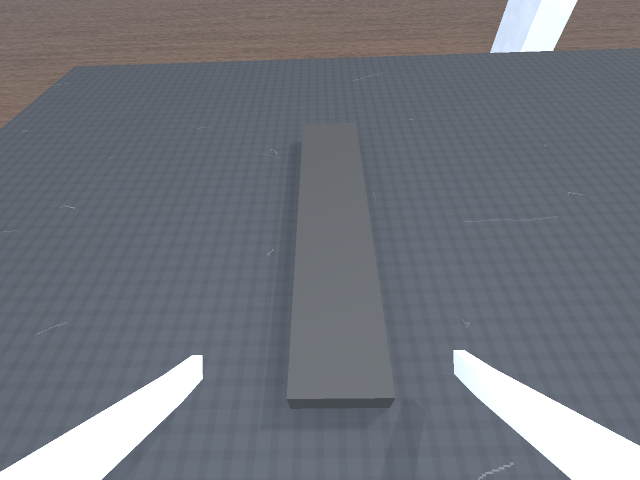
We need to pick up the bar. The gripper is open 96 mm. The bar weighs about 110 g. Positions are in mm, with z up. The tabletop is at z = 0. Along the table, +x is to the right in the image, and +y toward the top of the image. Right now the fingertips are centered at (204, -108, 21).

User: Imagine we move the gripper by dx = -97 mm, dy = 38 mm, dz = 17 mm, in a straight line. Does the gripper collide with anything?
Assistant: No
